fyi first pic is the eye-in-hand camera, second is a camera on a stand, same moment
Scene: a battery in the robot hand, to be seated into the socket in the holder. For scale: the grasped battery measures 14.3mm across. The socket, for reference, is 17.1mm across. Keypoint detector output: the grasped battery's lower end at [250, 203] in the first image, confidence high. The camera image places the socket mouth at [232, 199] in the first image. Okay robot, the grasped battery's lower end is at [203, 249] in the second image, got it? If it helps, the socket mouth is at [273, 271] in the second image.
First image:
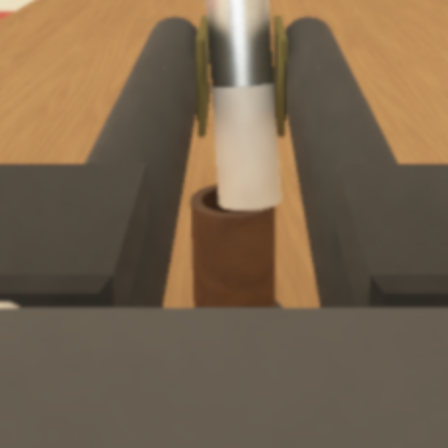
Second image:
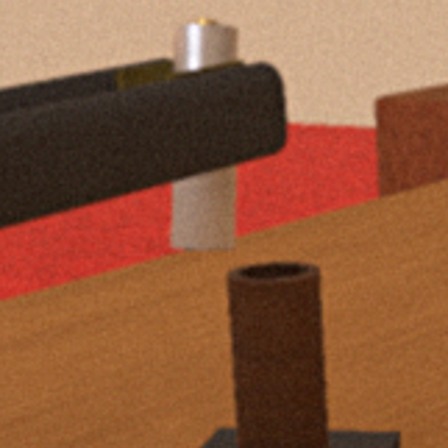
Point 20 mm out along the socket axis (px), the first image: [231, 128]
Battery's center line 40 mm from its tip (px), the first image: [239, 28]
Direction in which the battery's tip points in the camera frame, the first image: [0.06, 1.00, 0.06]
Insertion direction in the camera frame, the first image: [0.01, 0.97, 0.23]
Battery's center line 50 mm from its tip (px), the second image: [206, 26]
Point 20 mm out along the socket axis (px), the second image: [268, 190]
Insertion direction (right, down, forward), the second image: [0.05, 0.98, 0.21]
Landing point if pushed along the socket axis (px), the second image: [206, 297]
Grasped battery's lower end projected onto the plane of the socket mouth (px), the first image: [250, 248]
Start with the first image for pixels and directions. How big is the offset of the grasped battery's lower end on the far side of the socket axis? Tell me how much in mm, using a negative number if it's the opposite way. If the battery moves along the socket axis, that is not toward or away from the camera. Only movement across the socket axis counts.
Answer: -27.9
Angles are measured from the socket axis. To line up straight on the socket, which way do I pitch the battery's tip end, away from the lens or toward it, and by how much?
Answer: Away from the lens, 10°
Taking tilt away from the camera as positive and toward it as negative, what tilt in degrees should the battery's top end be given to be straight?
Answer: -10°
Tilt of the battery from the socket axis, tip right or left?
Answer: Right
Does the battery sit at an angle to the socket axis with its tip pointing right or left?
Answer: Right
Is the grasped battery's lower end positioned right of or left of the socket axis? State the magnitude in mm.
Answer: Right, 4.4 mm
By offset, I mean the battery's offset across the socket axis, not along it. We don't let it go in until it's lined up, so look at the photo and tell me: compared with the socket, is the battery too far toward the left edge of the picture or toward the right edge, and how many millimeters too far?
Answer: Toward the right edge, 4.4 mm
